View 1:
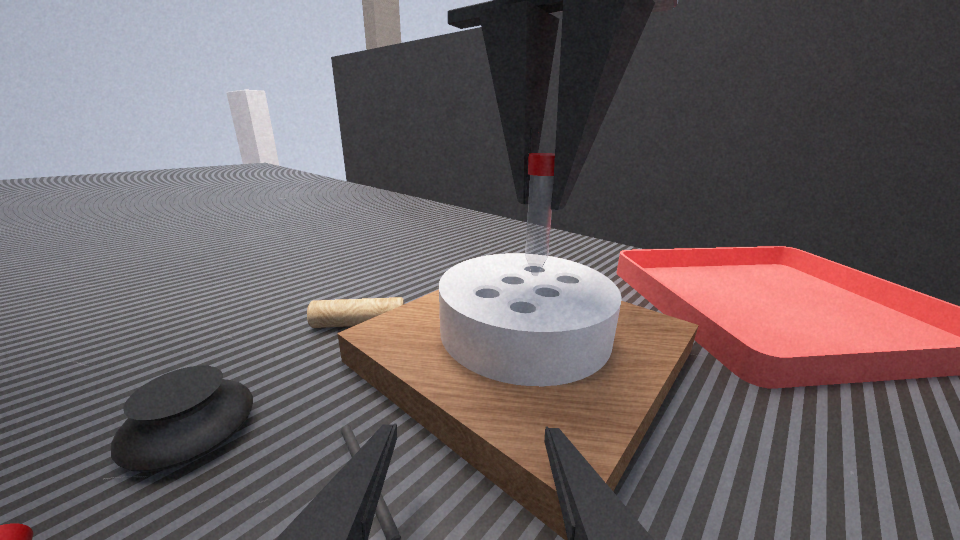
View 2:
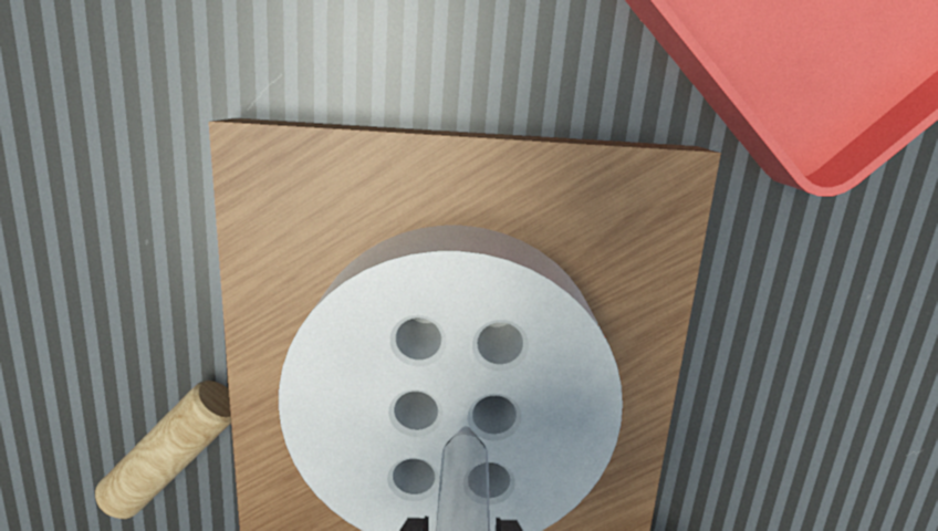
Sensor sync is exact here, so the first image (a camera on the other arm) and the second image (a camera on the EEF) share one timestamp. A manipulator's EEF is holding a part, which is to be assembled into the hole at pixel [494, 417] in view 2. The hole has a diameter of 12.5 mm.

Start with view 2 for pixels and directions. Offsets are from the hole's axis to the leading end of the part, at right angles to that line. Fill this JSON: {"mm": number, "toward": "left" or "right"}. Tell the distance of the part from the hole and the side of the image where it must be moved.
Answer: {"mm": 7.9, "toward": "right"}

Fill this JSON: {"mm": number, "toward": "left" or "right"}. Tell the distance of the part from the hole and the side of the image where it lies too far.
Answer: {"mm": 7.9, "toward": "left"}
